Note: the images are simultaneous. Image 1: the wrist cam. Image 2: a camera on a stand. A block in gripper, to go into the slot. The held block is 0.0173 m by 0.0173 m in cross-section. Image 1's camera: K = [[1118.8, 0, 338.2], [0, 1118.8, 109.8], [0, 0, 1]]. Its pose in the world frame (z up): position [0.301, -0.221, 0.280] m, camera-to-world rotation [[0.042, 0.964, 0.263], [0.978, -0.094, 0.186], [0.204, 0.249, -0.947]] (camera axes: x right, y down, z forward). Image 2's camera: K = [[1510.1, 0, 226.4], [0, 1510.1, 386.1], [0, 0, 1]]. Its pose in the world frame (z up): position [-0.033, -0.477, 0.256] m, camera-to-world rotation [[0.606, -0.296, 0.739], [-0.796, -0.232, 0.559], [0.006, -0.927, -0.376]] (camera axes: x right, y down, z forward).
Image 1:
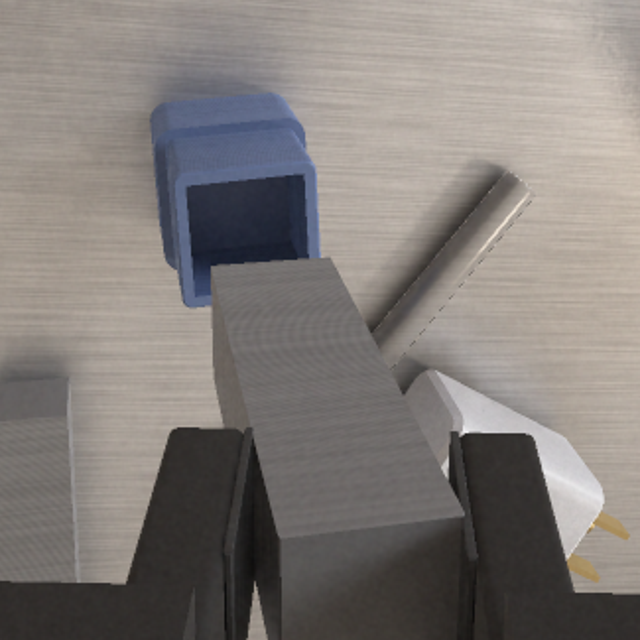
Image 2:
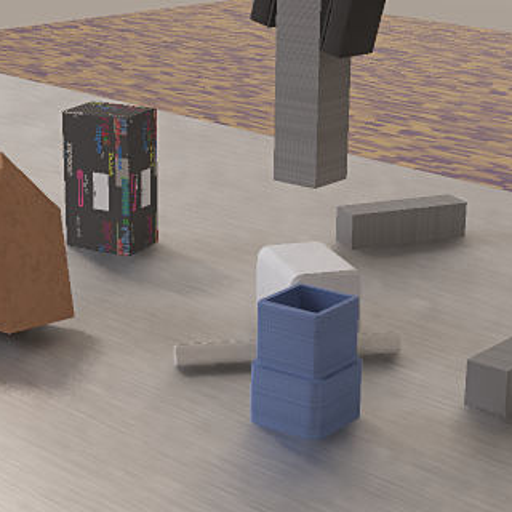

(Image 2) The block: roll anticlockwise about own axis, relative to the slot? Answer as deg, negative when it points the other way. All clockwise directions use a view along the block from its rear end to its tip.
-3
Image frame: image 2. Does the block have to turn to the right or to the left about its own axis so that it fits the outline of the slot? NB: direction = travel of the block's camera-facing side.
Right
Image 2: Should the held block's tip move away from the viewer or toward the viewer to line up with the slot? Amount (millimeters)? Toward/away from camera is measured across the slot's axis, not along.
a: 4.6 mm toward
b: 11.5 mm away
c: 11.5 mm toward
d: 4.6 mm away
d
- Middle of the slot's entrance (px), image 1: [249, 235]
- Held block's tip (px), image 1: [271, 316]
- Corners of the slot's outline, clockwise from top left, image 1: [185, 186], [304, 173], [310, 282], [194, 297]
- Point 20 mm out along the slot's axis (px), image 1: [264, 278]
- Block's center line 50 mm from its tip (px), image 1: [342, 522]
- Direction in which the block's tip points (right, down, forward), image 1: [-0.20, -0.25, 0.95]
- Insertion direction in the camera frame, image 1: [-0.20, -0.25, 0.95]
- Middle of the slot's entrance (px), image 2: [308, 298]
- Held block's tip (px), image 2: [310, 179]
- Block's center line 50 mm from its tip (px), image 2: [314, 26]
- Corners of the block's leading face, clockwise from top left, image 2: [273, 180], [305, 170], [346, 179], [315, 189]
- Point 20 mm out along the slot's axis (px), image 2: [310, 242]
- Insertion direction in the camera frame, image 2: [-0.01, 0.93, 0.38]
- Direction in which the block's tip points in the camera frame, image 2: [-0.01, 0.93, 0.38]
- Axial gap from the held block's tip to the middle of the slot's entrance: 43.0 mm
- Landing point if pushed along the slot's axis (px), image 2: [306, 303]
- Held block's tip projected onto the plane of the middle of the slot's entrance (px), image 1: [236, 215]
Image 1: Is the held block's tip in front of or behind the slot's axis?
In front
